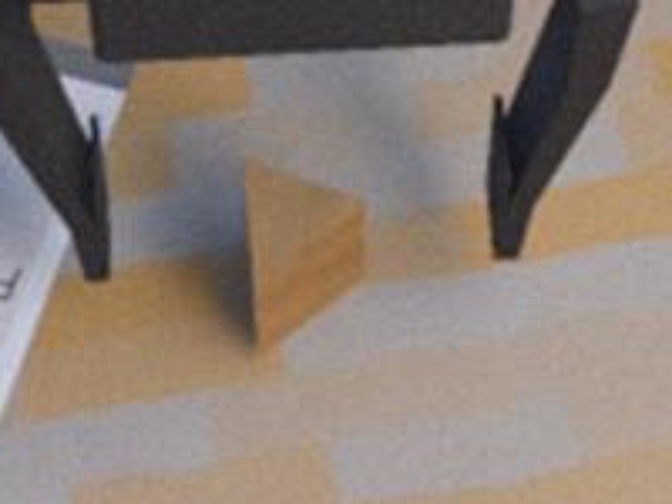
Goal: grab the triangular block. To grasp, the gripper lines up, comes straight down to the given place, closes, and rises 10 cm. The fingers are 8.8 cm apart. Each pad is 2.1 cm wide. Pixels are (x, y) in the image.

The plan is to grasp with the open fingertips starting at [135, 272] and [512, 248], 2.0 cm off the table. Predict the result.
It's held firmly, and lifts cleanly.
